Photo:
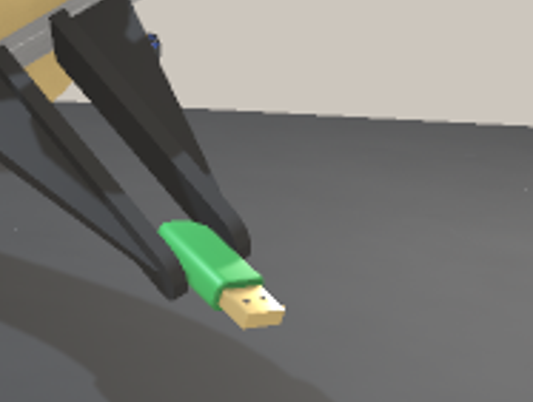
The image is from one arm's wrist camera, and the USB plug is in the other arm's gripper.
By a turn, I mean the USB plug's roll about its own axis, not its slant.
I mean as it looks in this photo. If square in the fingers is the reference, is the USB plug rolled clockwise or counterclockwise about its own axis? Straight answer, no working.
Clockwise
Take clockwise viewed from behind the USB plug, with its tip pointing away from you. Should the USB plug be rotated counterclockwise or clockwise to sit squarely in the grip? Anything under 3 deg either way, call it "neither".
Clockwise
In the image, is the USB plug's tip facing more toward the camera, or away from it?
Toward
